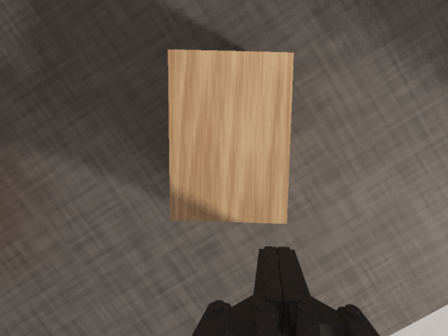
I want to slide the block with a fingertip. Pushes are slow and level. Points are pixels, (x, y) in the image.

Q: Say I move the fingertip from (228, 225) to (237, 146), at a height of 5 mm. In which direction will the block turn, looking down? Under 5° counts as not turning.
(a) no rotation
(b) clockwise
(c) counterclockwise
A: a
